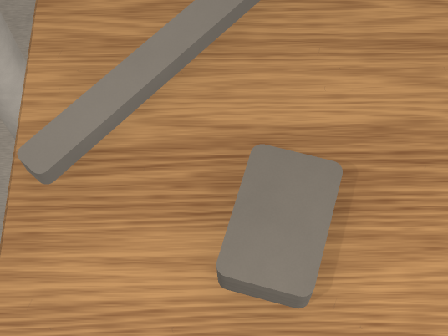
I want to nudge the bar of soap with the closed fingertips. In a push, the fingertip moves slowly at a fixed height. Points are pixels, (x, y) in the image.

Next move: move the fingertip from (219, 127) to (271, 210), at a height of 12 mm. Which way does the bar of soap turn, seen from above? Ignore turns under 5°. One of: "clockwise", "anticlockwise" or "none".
clockwise
